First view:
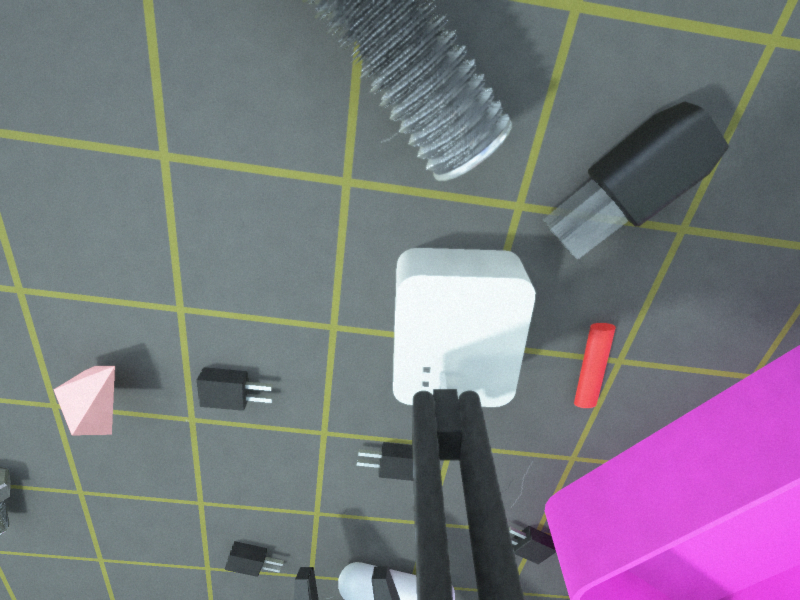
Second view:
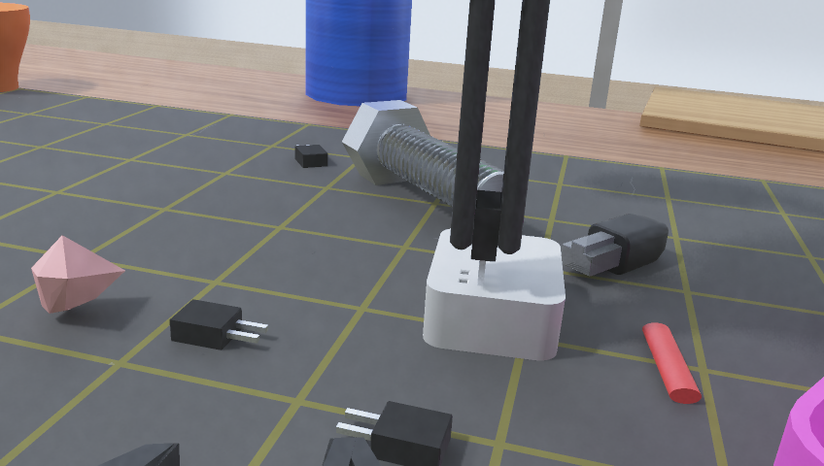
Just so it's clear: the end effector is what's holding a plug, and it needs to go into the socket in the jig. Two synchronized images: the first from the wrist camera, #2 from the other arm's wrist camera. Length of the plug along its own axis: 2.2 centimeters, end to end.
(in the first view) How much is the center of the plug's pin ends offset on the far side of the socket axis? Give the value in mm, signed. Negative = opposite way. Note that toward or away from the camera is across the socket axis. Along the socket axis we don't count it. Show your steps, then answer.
The first view: tip at [441, 381], socket at [426, 377]
The second view: tip at [480, 278], socket at [464, 276]
Let g be the gap along the axis, d the offset away from the first view's camera, and s the offset to the right in the first view
s ≈ 4.0 mm
In the first view it looks 1.4 mm out along the axis: 0.65 g + 0.76 d - 0.02 s = 1.4
In the second view it looks -0.2 mm out along the axis: 0.9 g - 0.43 d + 0.04 s = -0.2
Solving: g = 0.4 mm, d = 1.6 mm
=> 1.6

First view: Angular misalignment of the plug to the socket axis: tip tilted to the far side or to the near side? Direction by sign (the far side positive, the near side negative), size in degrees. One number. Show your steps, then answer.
If it were straight, the plug would be seen about 41° from end-on
It's seen about 44° from end-on
Its tail end leans 44 - 41 = 3° to the far side, so its tip points to the near side
=> -3

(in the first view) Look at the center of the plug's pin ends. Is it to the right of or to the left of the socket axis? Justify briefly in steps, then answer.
Tip at [441, 381], socket at [426, 377]
Gap along the axis ≈ 0.3 mm
Pushed straight in, it lands at [441, 381]
Its miss has a component of 14.6 px right
Scale that way ≈ 3.6 px/mm
Offset = 14.6 / 3.6 = 4.1 mm
=> Right
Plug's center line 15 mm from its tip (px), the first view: [445, 423]
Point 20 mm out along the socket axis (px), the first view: [430, 431]
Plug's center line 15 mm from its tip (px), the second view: [486, 225]
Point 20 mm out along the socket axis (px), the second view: [471, 203]
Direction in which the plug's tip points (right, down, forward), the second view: [-0.05, 0.90, 0.44]
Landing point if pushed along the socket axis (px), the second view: [480, 279]

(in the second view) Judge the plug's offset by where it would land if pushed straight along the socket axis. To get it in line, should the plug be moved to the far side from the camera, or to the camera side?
To the far side from the camera, 1.1 mm.
